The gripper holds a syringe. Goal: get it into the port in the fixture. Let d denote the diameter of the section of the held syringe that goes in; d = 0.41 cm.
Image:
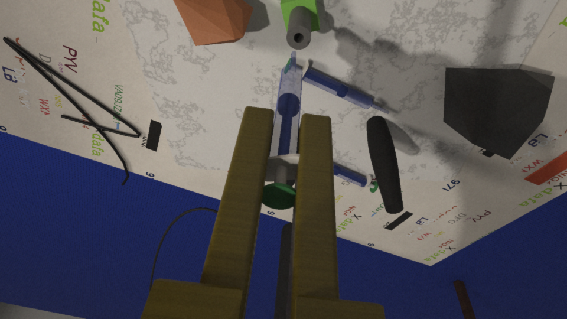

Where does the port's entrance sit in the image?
(298, 37)
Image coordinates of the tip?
(294, 53)
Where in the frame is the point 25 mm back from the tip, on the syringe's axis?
(291, 74)
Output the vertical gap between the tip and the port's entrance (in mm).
28.7
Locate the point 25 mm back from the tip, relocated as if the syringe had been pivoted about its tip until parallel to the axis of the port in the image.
(292, 73)
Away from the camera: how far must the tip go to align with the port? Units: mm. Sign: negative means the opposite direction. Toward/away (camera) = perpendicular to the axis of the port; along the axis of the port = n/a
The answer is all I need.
2.7
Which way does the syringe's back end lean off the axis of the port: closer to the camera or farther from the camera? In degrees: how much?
1.1° farther
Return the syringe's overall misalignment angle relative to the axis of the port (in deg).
1.1
